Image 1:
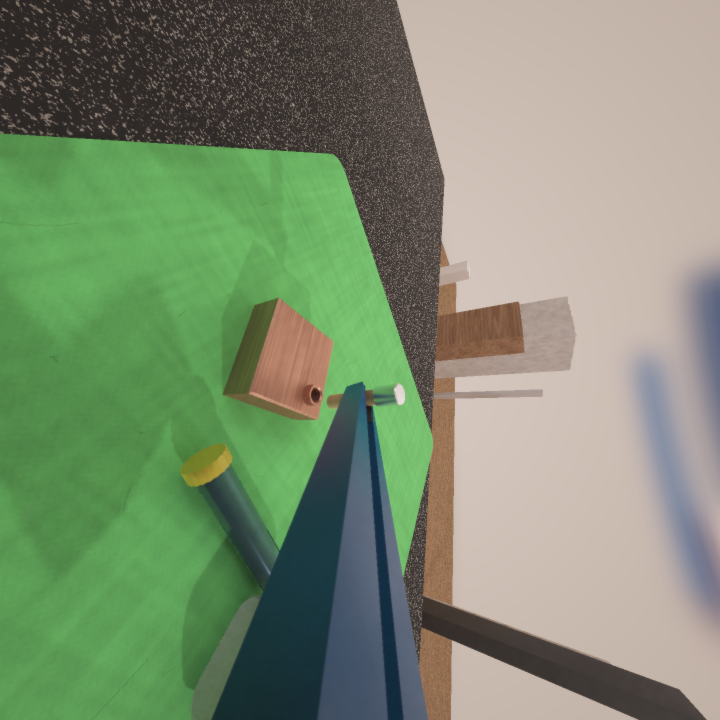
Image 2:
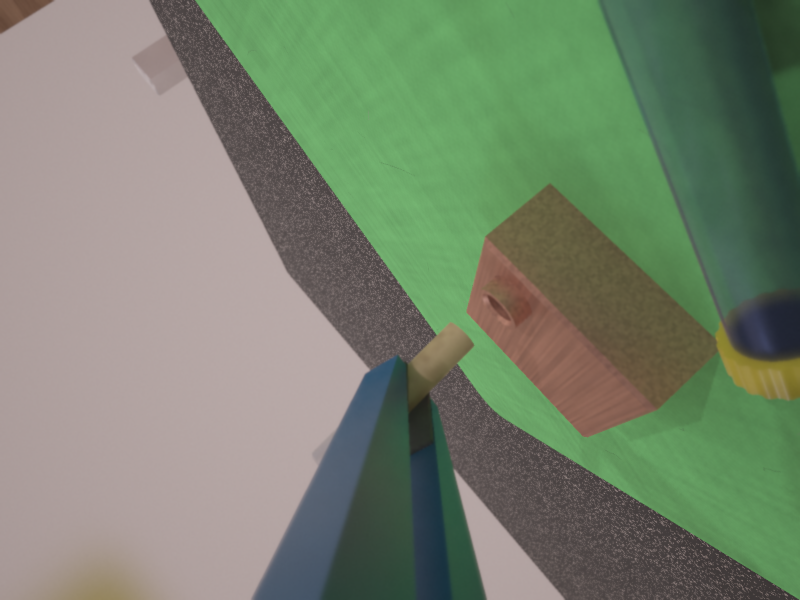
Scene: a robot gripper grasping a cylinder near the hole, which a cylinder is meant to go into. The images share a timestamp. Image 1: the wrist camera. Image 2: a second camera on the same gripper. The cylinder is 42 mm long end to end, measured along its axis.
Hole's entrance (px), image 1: [316, 394]
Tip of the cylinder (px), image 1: [331, 401]
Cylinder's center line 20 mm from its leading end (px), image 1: [361, 398]
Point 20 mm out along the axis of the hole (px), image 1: [345, 393]
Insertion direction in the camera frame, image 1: [-0.85, 0.10, 0.51]
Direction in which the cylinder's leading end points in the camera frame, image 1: [-0.82, 0.17, 0.55]
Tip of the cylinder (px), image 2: [461, 334]
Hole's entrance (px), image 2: [496, 309]
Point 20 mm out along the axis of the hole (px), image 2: [432, 365]
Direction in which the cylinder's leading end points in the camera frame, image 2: [0.71, -0.69, 0.15]
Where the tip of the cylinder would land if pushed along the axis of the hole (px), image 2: [498, 303]
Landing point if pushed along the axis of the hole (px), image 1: [315, 402]

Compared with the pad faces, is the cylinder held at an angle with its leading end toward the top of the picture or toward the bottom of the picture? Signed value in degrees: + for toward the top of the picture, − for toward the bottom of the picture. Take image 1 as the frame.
-5

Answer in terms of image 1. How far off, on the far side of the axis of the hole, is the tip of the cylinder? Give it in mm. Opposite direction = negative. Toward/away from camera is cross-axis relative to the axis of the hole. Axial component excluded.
-1

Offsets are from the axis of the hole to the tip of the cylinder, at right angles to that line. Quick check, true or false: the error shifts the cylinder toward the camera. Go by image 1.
True
